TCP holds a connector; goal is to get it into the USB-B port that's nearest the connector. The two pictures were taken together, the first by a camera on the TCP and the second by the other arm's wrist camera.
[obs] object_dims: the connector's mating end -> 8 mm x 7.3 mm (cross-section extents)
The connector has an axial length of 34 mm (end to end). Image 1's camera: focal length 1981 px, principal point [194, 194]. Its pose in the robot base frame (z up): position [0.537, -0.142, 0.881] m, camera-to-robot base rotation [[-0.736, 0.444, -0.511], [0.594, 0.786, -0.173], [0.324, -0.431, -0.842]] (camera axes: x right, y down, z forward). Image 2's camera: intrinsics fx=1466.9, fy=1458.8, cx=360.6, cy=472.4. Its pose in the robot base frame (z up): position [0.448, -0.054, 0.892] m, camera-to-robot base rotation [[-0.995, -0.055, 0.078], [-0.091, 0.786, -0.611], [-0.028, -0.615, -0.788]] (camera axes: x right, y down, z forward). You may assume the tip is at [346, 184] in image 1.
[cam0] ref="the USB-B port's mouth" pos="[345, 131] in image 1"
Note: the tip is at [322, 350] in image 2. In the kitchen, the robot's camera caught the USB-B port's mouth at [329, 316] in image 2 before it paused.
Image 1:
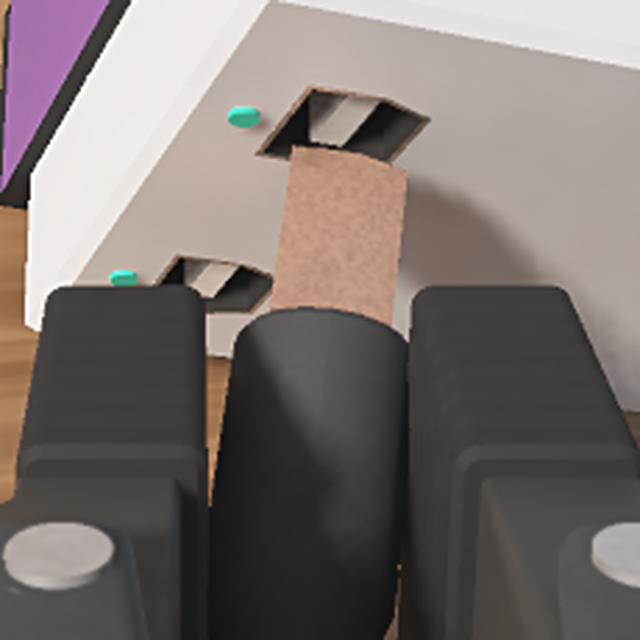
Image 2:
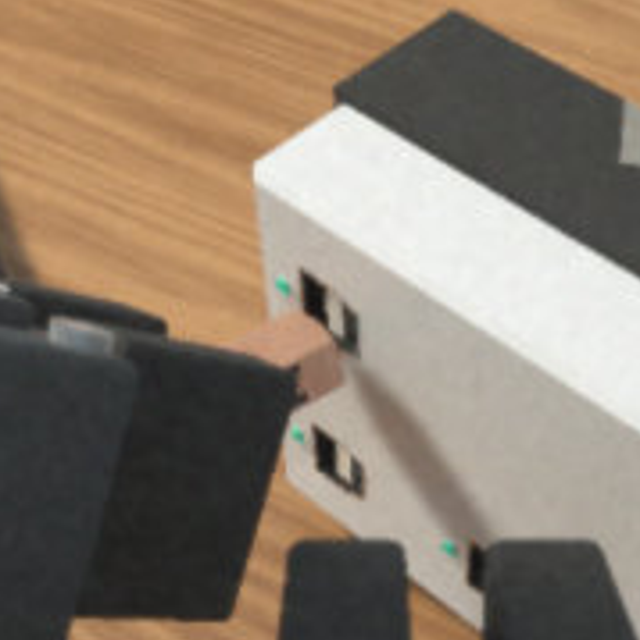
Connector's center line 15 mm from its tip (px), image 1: [321, 394]
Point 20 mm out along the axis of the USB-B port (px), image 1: [357, 430]
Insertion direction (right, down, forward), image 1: [0.00, -0.89, 0.46]
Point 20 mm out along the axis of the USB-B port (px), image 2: [187, 422]
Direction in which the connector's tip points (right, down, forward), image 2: [0.80, -0.47, 0.37]
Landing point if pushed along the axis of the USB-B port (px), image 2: [337, 338]
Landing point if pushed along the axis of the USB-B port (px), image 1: [345, 152]

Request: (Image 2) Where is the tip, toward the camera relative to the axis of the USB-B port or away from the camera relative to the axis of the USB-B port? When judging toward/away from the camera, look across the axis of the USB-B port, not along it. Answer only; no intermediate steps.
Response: Away

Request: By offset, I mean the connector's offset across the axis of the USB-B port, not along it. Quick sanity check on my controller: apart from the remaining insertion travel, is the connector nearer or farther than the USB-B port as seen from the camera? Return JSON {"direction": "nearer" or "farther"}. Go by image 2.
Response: {"direction": "farther"}

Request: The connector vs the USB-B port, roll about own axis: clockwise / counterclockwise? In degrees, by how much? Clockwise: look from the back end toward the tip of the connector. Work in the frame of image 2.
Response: 18.9° counterclockwise

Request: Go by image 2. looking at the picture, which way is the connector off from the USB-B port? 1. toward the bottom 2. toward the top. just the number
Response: 1

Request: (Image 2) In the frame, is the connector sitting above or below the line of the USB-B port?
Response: Below

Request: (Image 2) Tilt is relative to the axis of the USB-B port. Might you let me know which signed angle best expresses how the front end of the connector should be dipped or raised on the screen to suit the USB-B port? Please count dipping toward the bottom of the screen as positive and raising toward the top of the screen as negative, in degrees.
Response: -8.4°
